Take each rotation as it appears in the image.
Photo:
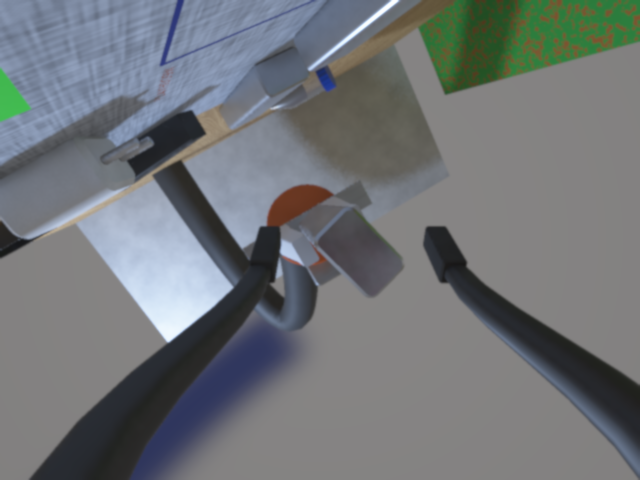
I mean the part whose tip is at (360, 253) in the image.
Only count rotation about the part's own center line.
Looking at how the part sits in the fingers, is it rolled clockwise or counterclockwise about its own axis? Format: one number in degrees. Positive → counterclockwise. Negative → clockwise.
15
